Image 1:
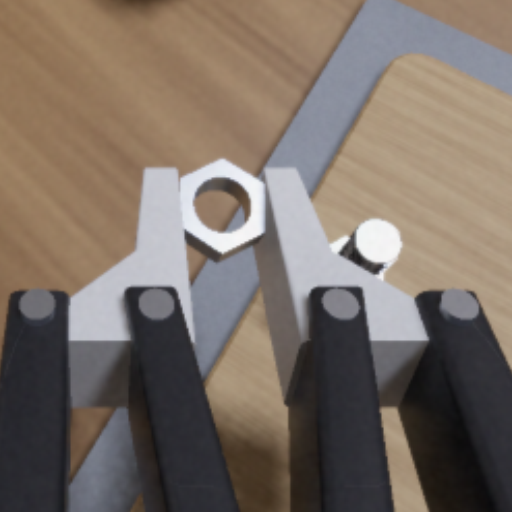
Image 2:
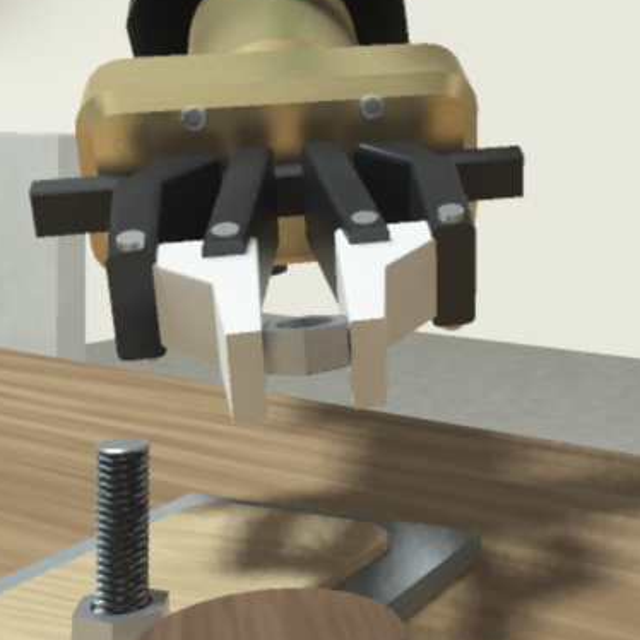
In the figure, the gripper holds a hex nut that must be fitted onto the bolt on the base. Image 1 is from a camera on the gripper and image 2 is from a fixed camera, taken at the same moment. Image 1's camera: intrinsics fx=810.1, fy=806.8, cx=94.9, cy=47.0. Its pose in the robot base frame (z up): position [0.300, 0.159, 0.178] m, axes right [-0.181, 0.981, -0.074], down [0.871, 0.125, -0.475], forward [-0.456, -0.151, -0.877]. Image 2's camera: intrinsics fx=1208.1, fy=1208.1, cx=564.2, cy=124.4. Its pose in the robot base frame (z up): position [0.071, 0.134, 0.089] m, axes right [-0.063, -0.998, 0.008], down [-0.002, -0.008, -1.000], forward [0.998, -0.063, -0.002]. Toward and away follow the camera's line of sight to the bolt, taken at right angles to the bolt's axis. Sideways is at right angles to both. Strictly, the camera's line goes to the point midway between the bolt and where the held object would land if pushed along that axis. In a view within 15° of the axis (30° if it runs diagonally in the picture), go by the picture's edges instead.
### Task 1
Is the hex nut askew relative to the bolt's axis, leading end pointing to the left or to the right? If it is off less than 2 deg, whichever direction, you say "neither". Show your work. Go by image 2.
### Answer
Leading end at (308, 366)
10 mm back along its center line: (303, 302)
If it were straight, that would be at (308, 302)
The difference has a component of 4.9 px to the left
At about 6.54 px/mm, that's 4.9 / 6.54 = 0.7 mm
Its top leans asin(0.7 / 10) = 4° that way, so its leading end points to the right
=> Right
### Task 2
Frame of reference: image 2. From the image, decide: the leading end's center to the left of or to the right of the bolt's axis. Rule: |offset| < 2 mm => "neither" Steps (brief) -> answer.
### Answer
Leading end at (308, 366), bolt at (122, 443)
Gap along the axis ≈ 10.9 mm
Pushed straight on, it lands at (307, 435)
Its miss has a component of 185.2 px to the right
Scale that way ≈ 6.78 px/mm
Offset = 185.2 / 6.78 = 27.3 mm
=> Right
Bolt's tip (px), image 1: (378, 240)
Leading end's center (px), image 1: (216, 217)
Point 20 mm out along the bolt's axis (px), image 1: (410, 204)
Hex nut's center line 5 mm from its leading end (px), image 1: (220, 208)
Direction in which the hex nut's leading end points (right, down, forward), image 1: [0.00, 0.47, 0.88]
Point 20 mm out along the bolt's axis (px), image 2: (123, 311)
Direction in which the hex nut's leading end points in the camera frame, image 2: [0.06, 1.00, 0.02]
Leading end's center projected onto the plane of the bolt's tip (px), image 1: (213, 235)
